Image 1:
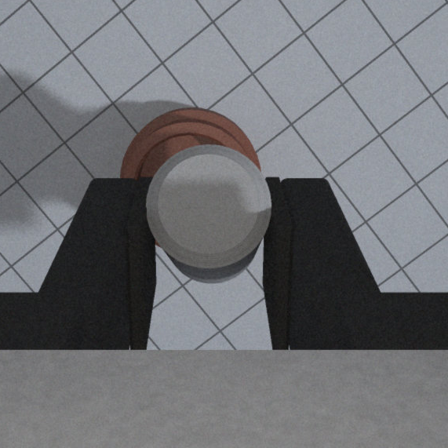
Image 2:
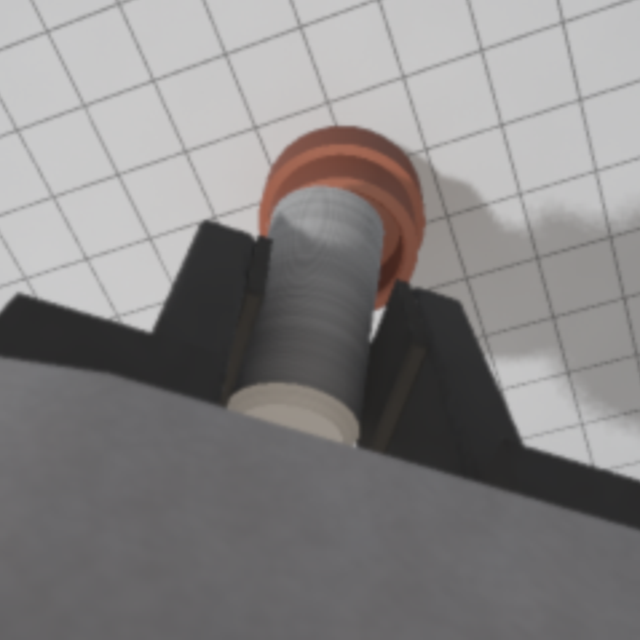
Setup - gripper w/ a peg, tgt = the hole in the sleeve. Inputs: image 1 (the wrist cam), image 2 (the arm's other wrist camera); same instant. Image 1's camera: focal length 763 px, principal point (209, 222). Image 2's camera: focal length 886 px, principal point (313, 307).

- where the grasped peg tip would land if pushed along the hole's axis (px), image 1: (211, 229)
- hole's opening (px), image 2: (339, 251)
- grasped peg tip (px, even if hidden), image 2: (328, 221)
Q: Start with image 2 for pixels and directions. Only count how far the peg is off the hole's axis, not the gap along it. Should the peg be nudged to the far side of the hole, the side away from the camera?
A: Yes
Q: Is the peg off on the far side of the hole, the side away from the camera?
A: No
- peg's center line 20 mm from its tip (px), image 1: (210, 224)
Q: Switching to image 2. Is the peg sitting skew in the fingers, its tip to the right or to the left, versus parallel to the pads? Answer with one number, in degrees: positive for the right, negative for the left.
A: -0.9
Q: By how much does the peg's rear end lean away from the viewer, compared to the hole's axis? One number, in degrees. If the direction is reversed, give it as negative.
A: 18.9
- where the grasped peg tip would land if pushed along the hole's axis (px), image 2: (330, 201)
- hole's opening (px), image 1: (189, 189)
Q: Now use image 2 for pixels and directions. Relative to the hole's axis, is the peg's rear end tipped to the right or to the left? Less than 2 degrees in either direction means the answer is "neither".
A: left
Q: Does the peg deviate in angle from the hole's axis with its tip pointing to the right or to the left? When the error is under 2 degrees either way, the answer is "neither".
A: right
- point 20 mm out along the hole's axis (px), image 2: (336, 304)
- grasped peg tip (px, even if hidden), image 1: (211, 237)
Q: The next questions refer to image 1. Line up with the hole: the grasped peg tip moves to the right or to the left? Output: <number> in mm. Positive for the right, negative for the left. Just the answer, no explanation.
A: -4.8
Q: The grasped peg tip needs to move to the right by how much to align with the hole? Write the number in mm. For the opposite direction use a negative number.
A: -4.8
